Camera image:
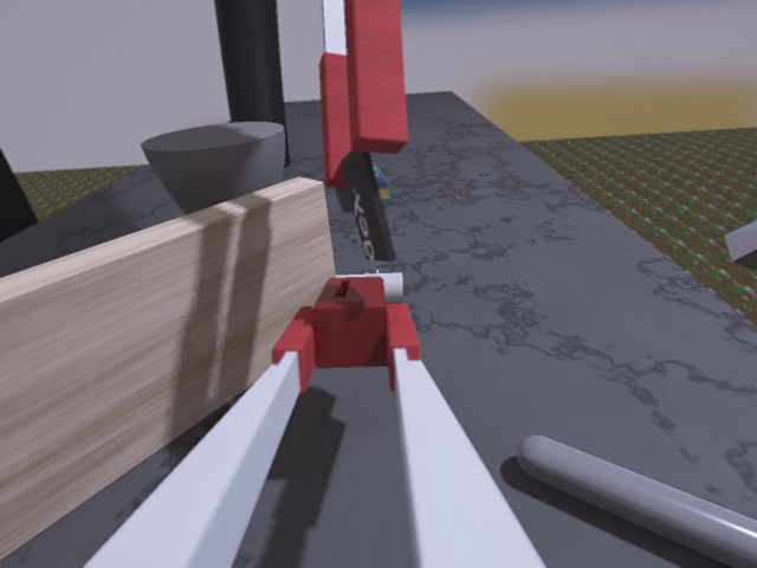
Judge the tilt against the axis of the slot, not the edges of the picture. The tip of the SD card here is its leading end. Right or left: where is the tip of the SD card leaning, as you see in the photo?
right

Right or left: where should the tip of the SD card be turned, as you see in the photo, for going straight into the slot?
left

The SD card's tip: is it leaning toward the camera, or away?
toward

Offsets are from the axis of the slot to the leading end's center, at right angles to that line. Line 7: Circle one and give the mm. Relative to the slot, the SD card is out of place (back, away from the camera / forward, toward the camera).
Forward, toward the camera, 15.5 mm

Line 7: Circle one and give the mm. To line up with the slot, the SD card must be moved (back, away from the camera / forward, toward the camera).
Back, away from the camera, 15.5 mm

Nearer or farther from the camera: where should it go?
farther

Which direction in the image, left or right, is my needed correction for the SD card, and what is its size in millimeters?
Left, 12.0 mm
